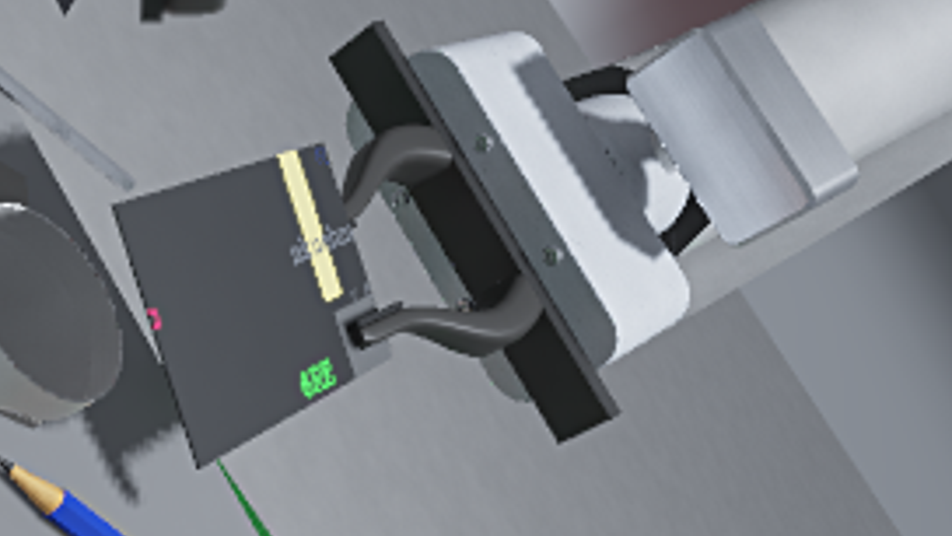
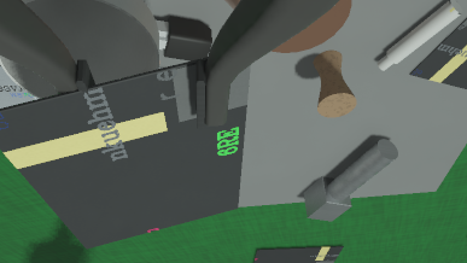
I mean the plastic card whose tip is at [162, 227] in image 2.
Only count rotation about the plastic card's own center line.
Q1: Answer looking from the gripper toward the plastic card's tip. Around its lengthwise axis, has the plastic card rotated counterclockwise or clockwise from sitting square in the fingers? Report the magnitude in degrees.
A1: counterclockwise, 15.2°
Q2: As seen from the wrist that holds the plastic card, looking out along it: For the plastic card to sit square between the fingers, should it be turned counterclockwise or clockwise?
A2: clockwise
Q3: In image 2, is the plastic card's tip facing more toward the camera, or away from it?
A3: away
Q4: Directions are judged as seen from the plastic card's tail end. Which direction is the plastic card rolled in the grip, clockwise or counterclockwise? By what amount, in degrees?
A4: counterclockwise, 15.2°
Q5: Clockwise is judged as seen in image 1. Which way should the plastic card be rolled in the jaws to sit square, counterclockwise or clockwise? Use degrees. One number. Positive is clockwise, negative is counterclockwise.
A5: -15.2
